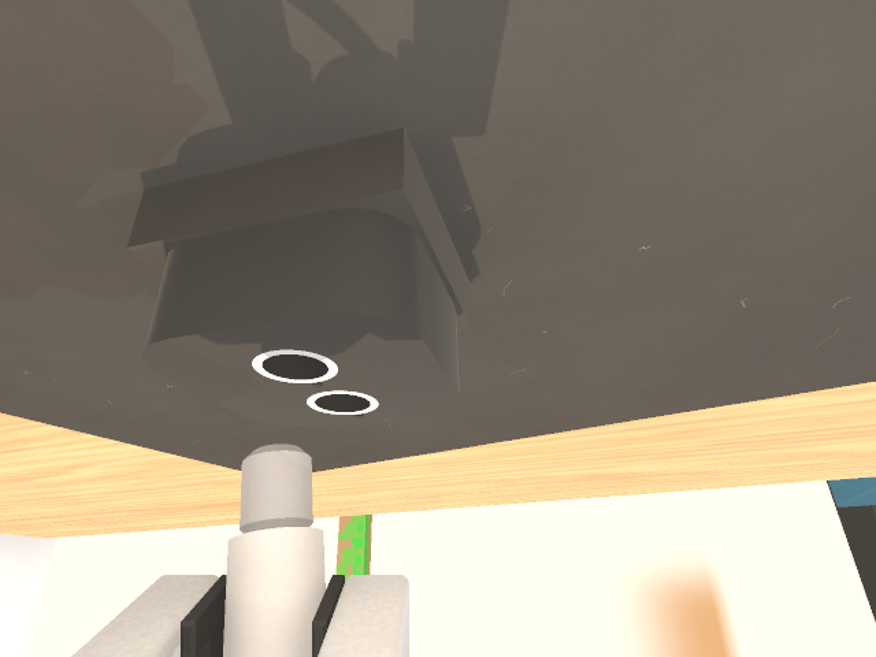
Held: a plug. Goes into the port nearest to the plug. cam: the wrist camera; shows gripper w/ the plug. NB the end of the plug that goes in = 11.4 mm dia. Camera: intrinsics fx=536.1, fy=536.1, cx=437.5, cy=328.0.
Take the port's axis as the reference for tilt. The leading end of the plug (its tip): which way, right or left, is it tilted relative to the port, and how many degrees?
Left, 6°

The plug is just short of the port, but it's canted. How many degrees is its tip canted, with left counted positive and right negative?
+6°

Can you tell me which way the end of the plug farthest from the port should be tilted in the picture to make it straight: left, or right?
Left

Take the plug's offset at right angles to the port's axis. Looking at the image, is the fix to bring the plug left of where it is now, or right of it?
The fix is to bring it right.

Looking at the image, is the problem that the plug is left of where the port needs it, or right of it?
It's left of it.

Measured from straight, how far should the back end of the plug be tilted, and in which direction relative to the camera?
4°, away from the camera
